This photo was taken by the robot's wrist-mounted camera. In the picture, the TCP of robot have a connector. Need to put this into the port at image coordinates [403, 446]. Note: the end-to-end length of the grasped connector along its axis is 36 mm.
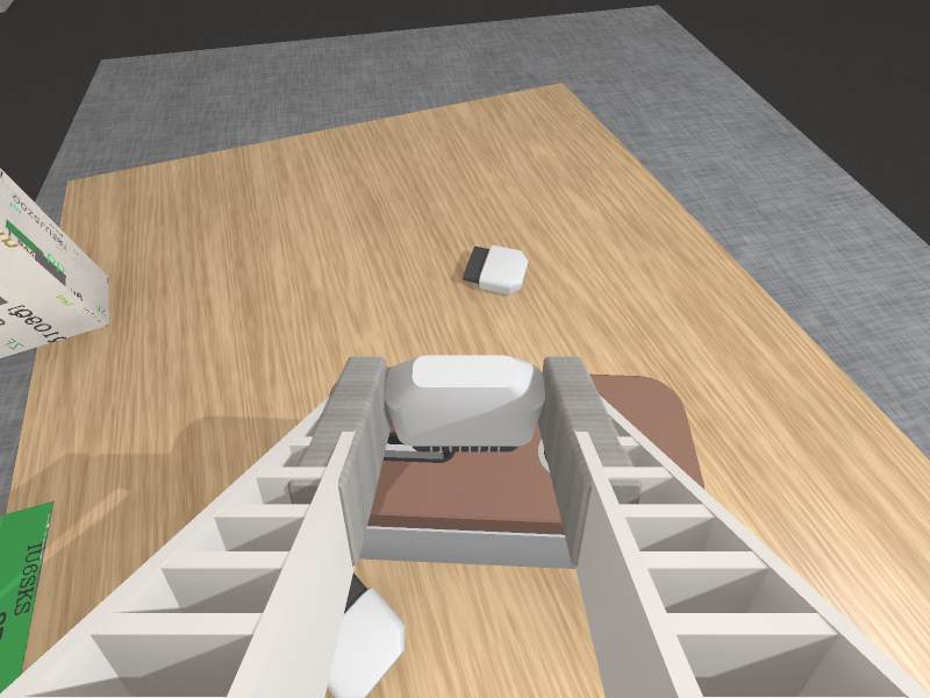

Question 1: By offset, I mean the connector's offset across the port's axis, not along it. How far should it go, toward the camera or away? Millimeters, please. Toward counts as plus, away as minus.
-7.5 mm
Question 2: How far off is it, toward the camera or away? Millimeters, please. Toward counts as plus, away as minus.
+7.5 mm
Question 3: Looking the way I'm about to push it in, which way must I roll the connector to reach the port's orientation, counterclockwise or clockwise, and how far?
Clockwise, 2°.
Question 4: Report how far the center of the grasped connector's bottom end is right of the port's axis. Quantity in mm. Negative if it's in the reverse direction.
16.9
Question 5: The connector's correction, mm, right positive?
-16.9 mm
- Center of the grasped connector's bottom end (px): [465, 440]
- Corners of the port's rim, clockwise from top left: [357, 434], [451, 438], [450, 459], [354, 455]
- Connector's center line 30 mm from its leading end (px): [465, 385]
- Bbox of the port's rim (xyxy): [354, 434, 451, 459]
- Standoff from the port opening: 15.2 mm
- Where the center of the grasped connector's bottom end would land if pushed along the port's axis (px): [465, 460]
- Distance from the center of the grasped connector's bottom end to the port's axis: 18.5 mm
